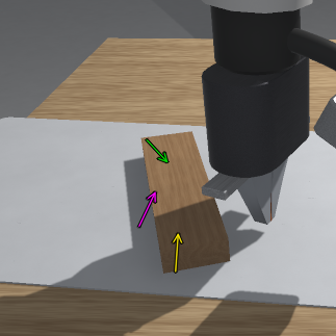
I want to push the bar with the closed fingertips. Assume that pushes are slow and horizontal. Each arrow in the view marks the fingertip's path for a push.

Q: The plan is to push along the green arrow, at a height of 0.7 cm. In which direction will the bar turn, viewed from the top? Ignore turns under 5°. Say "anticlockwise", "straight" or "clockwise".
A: straight
